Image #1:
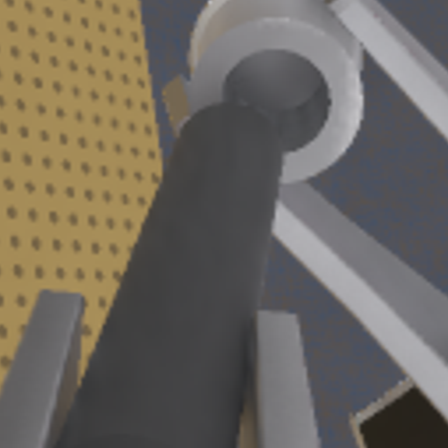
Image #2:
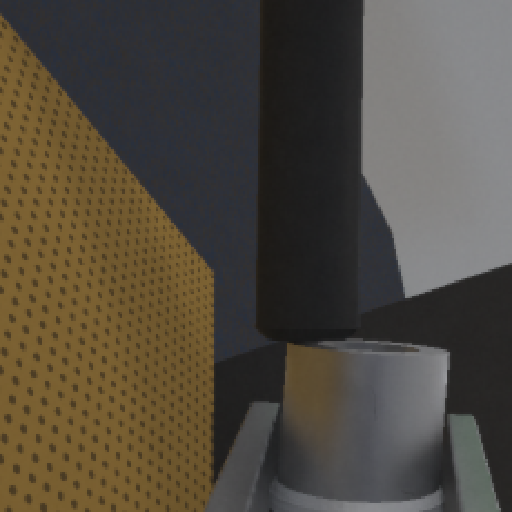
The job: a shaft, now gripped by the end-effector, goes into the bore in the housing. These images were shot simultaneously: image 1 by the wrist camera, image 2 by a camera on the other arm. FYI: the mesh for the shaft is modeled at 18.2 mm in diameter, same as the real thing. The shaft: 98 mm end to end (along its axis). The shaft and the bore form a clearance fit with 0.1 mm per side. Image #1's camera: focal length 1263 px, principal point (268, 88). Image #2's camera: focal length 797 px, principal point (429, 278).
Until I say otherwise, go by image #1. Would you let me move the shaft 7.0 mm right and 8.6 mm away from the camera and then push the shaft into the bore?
No. That move goes the wrong way. Tilt the shaft's rear end 4 degrees right, pivoting on its tip. Move the shaft 7.0 mm right and 8.6 mm towards the camera. Then guide it straight in.
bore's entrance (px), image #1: (275, 102)
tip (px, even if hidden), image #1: (230, 149)
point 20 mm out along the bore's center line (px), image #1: (275, 143)
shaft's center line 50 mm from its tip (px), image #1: (191, 290)
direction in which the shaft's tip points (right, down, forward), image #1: [0.07, -0.32, 0.94]
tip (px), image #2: (307, 339)
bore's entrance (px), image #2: (369, 346)
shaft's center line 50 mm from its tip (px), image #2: (311, 60)
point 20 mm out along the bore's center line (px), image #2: (377, 236)
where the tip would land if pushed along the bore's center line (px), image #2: (307, 342)
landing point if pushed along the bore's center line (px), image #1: (230, 148)
